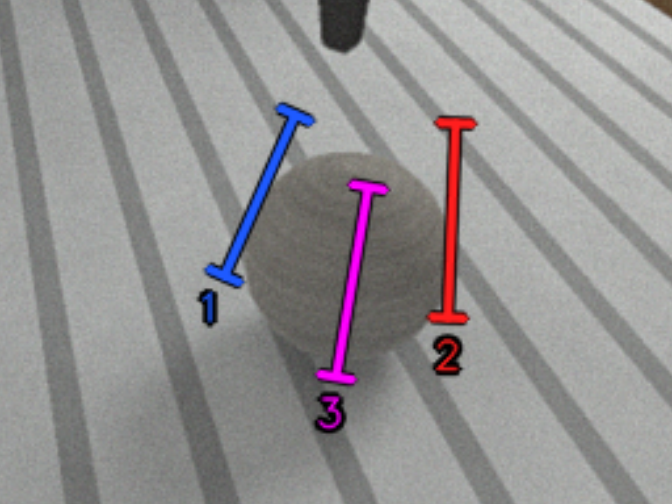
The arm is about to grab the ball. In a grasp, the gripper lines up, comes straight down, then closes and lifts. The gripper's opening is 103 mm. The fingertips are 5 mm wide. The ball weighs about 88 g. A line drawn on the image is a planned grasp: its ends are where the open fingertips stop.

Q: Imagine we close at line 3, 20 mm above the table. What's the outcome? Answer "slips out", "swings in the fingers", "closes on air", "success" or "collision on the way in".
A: success
